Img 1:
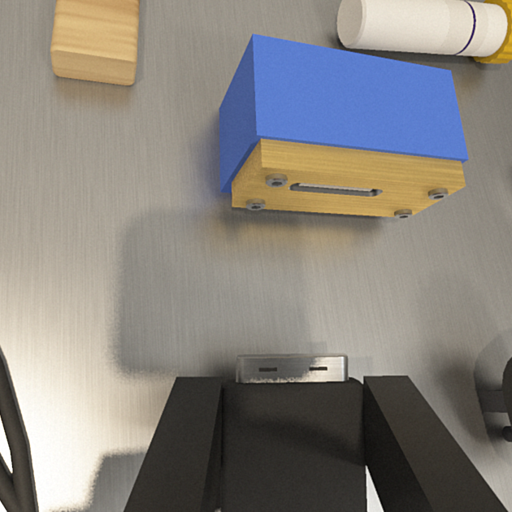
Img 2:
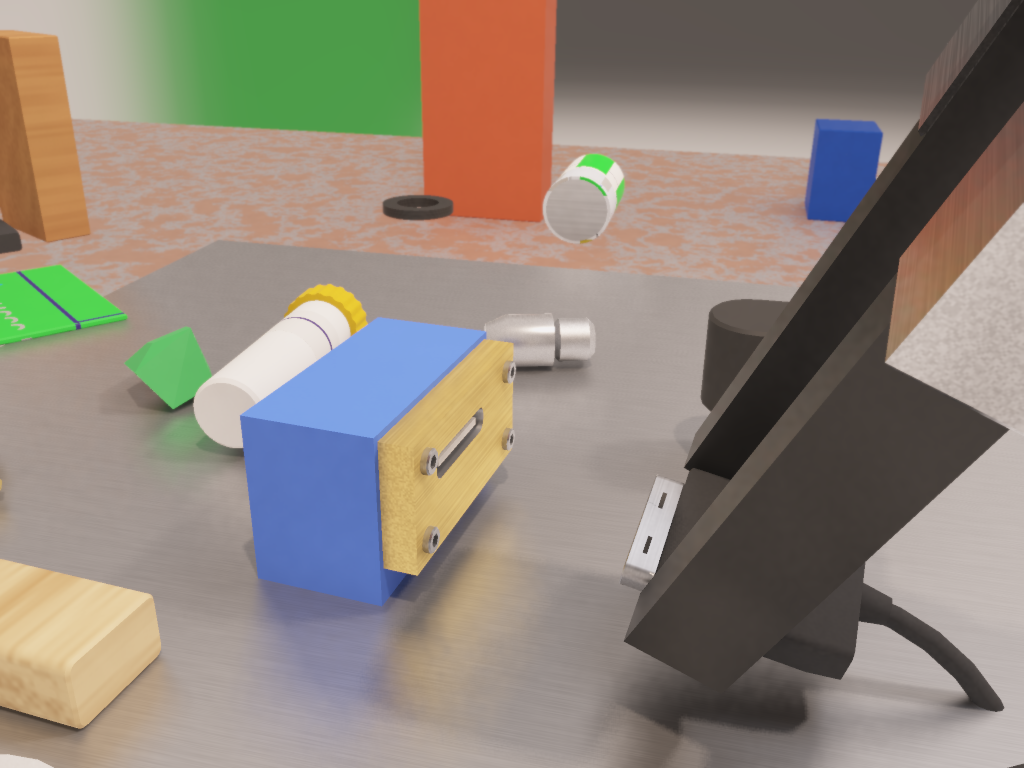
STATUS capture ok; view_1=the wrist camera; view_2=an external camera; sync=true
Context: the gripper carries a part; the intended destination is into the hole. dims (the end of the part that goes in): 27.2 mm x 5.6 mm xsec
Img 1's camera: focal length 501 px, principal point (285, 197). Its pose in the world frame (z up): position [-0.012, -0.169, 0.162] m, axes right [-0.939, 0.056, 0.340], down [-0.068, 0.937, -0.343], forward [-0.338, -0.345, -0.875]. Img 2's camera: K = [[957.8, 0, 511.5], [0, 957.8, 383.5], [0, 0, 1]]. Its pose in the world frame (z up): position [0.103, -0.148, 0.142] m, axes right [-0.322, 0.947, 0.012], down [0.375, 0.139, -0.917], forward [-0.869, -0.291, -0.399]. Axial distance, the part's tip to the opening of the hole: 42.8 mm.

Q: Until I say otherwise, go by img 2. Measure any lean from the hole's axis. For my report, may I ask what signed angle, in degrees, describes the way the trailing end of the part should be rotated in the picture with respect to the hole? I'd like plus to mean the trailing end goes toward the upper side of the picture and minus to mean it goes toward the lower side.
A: +8.6°
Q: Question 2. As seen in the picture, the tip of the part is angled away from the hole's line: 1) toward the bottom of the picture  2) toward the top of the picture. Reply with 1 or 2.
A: 2
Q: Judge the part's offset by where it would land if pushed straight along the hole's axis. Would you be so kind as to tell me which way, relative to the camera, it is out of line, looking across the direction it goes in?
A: Toward the camera
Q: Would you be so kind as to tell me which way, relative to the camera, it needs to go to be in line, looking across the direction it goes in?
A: Away from the camera
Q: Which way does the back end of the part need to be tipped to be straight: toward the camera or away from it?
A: The back end needs to be tipped toward the camera.
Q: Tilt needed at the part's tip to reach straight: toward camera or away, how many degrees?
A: Away, 6.1°
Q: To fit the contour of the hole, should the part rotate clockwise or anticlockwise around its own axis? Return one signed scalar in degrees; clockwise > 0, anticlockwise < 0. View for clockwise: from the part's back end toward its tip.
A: 16.5
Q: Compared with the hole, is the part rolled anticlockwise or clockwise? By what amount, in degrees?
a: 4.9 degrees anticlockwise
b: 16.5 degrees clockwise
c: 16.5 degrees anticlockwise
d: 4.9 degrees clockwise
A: c
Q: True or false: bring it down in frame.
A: False
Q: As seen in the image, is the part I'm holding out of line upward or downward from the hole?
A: downward
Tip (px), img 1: (292, 355)
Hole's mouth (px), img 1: (336, 190)
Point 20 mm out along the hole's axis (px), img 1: (343, 261)
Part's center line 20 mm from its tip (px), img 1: (293, 442)
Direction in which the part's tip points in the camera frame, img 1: [-0.01, -0.98, 0.18]
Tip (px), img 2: (638, 526)
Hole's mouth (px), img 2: (461, 441)
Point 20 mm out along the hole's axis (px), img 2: (548, 456)
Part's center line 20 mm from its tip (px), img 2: (738, 560)
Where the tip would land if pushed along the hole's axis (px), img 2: (436, 489)
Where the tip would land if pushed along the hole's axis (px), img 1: (282, 191)
